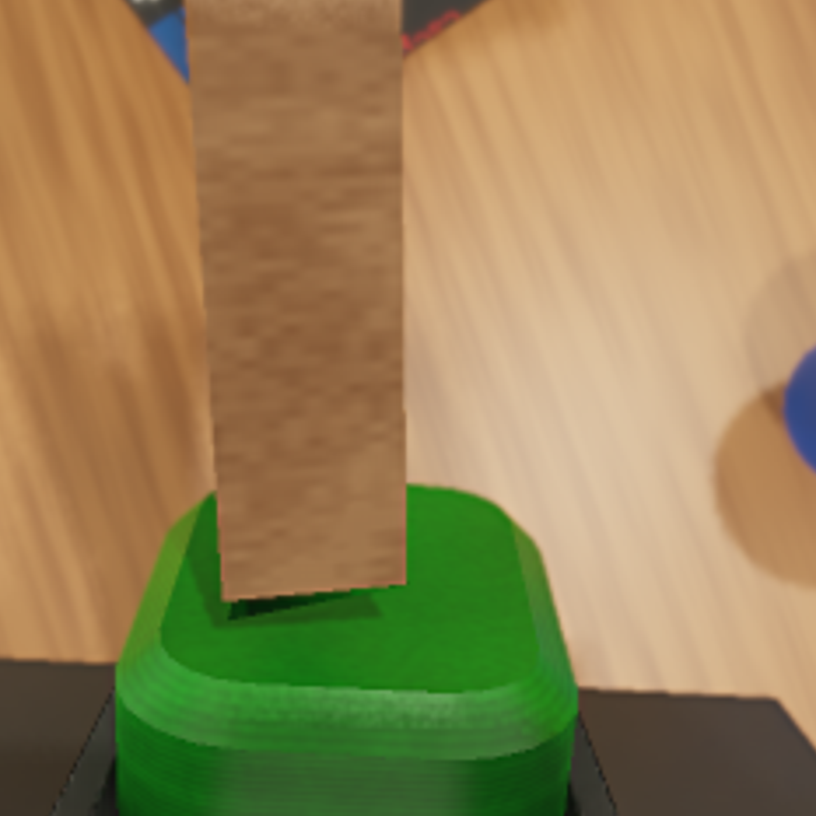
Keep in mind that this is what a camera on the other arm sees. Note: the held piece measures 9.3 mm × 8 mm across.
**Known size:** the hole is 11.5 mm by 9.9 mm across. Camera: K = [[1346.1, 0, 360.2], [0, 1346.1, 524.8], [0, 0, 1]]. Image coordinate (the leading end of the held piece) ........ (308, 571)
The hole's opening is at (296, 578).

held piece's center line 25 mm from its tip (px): (288, 60)
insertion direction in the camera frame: [-0.05, 0.92, 0.39]
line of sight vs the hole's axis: 65 deg
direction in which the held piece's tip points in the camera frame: [0.02, 0.93, 0.37]
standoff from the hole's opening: 0.0035 m
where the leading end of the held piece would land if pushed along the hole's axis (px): (306, 631)
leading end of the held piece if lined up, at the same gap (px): (297, 521)
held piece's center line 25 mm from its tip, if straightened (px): (327, 62)
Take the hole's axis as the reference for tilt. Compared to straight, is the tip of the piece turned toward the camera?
Yes
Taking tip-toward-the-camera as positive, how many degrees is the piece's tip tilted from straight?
2 degrees
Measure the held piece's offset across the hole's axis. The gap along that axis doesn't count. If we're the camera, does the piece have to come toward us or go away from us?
away from us
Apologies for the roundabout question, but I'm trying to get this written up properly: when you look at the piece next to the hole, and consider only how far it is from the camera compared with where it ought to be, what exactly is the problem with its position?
It's too close to the camera
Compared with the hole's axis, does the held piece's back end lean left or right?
left
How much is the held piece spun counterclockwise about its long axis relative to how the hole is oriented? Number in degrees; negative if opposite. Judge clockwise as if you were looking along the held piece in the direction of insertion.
-19
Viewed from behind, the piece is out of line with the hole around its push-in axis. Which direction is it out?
Clockwise
